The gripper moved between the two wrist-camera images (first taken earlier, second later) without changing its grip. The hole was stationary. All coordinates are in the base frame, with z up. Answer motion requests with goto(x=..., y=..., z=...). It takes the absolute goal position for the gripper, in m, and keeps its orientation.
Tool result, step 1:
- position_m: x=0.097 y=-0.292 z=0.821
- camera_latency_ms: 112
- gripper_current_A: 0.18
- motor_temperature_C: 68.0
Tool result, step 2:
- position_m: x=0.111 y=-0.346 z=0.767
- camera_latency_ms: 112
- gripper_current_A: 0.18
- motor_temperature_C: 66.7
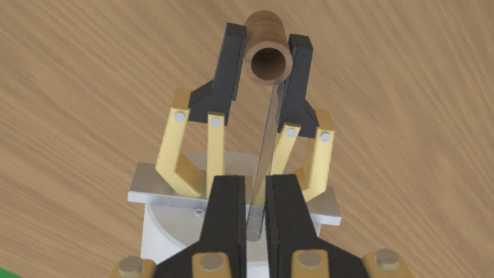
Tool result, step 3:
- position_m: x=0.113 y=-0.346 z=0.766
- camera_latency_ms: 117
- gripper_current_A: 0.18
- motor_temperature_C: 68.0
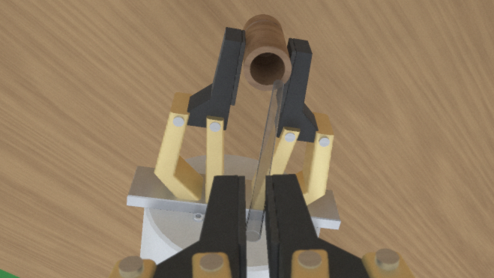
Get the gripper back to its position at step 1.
goto(x=0.097, y=-0.292, z=0.821)
